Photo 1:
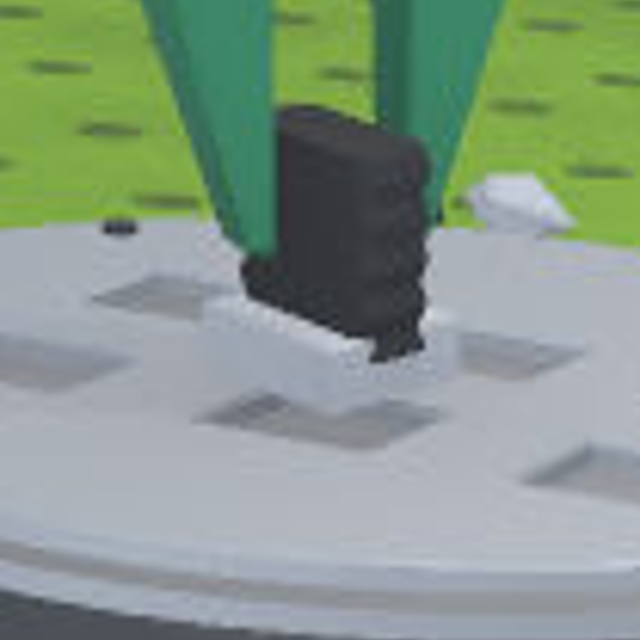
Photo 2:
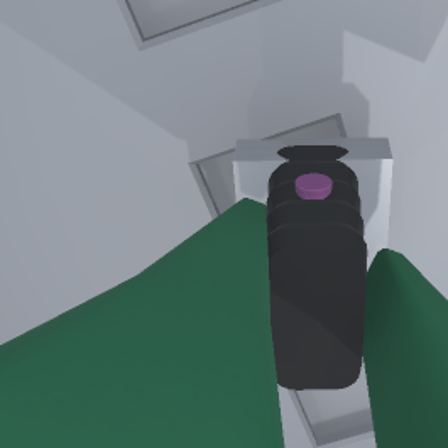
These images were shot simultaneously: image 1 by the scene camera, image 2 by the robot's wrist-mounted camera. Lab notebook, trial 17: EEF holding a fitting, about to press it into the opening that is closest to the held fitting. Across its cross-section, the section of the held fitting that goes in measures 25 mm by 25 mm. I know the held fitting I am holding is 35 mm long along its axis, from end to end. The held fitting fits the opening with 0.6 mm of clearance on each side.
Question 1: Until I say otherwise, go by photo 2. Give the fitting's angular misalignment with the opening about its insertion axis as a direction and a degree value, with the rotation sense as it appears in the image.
clockwise 17 deg
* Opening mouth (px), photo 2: (288, 207)

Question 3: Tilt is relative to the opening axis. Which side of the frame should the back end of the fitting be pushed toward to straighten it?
Right

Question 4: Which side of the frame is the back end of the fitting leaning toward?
Left
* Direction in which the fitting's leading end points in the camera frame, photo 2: [0.00, -0.60, 0.80]
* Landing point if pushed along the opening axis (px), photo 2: (310, 191)

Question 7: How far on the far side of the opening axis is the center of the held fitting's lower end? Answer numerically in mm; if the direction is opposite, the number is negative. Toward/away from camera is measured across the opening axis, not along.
-2.5

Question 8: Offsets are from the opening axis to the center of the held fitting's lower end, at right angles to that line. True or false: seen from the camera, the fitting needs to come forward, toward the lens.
False
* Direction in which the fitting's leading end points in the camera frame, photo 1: [-0.10, 0.86, 0.50]

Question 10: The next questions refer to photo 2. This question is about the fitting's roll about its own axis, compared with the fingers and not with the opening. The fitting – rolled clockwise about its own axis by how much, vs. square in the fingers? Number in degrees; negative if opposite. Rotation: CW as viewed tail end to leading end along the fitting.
-24

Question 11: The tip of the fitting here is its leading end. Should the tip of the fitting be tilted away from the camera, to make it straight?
Yes

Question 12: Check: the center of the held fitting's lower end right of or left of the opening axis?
Right
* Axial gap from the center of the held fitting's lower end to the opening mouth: 4.6 mm
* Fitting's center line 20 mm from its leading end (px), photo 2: (314, 264)
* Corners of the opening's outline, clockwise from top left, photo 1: (194, 418), (286, 381), (450, 412), (363, 451)
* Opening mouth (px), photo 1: (324, 415)
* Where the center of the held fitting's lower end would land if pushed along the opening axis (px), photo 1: (329, 406)
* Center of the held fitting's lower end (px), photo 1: (330, 373)
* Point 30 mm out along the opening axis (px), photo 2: (299, 293)
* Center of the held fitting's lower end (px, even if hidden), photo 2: (312, 201)
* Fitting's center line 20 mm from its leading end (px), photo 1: (334, 235)
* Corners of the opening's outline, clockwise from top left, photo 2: (195, 166), (336, 119), (373, 245), (246, 284)

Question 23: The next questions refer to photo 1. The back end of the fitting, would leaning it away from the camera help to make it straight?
Yes

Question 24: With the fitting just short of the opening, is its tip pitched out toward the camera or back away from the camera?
Back away from the camera
